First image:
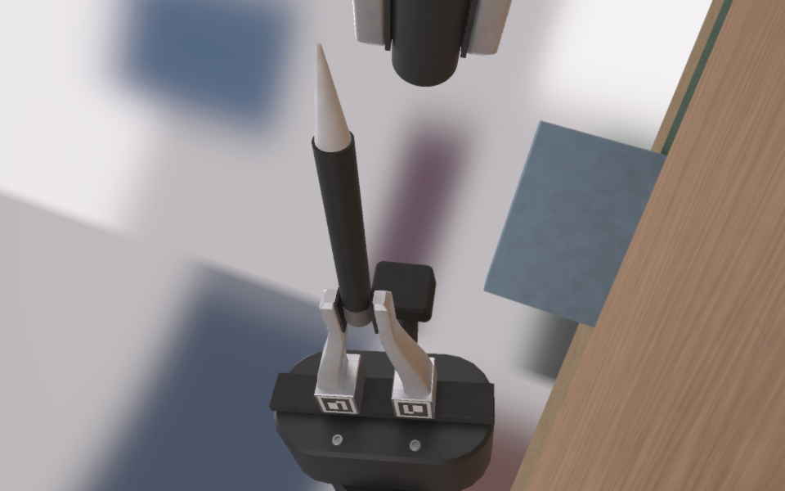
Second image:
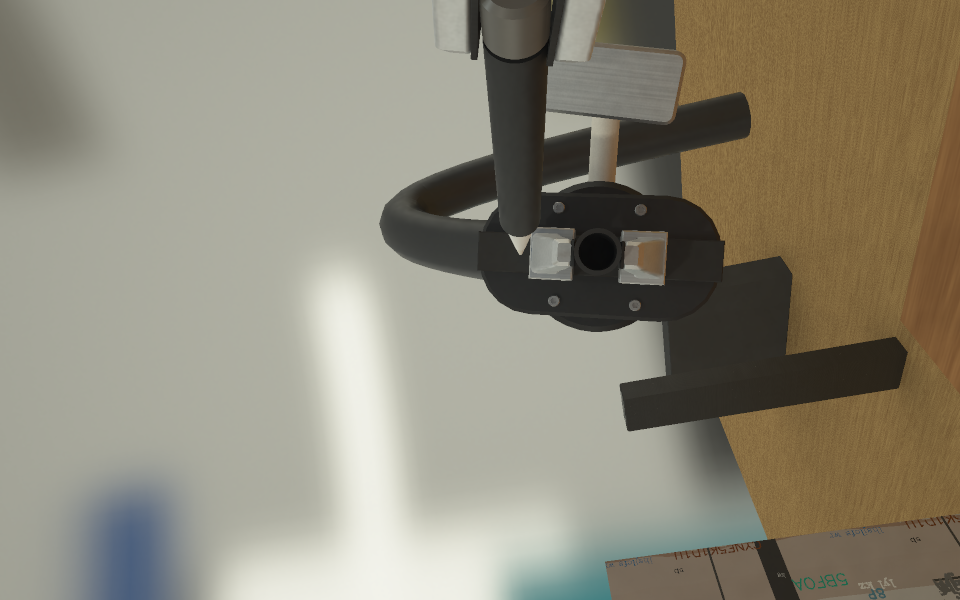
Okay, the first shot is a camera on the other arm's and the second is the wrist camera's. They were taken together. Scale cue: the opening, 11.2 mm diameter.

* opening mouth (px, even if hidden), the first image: (424, 58)
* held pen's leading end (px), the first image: (318, 43)
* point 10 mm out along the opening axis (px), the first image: (421, 87)
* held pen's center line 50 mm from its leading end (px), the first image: (343, 207)
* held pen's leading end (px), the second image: (520, 253)
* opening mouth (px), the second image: (597, 251)
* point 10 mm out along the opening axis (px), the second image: (597, 251)
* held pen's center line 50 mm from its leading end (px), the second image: (518, 174)
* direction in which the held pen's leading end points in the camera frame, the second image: [0.07, 0.29, 0.95]
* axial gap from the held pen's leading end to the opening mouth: 0.3 mm
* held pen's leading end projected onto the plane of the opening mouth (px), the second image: (520, 253)
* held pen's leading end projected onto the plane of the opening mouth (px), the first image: (318, 42)

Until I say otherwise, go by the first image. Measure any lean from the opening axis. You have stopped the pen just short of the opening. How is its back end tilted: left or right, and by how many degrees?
Right, 1.5°

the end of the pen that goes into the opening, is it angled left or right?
left

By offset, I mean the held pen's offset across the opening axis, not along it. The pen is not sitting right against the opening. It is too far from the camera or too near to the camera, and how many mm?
Too far from the camera, by 4.9 mm.

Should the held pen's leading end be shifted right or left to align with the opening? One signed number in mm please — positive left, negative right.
-22.4

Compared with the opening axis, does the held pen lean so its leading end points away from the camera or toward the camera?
away
